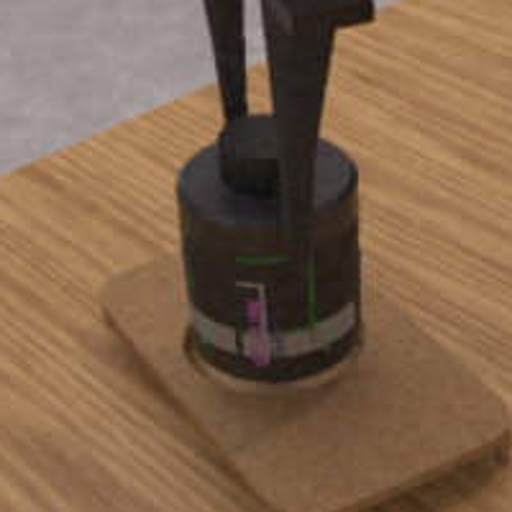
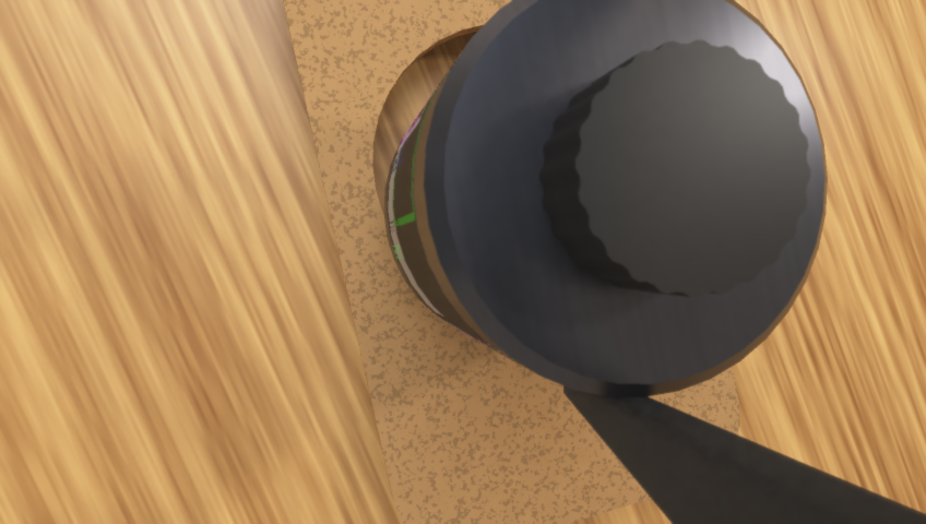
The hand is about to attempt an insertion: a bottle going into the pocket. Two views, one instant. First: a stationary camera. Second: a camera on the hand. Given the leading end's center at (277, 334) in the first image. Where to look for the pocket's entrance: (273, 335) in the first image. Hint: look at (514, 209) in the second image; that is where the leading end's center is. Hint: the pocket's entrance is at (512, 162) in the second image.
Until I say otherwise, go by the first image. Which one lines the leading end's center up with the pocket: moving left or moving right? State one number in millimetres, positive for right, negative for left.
-1

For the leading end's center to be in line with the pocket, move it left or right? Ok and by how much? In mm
Left, 1 mm

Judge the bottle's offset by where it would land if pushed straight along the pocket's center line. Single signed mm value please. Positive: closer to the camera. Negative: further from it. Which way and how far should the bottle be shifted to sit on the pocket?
-11

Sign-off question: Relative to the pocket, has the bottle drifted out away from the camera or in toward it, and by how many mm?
In toward the camera, 11 mm
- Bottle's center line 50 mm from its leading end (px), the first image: (267, 198)
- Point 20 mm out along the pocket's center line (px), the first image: (270, 285)
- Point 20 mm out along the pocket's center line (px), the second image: (540, 149)
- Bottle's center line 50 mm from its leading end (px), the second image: (615, 187)
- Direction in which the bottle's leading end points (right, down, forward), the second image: [-0.20, -0.02, 0.98]
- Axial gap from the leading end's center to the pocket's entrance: 9 mm
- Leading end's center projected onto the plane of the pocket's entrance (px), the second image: (504, 212)
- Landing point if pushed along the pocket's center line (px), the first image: (278, 355)
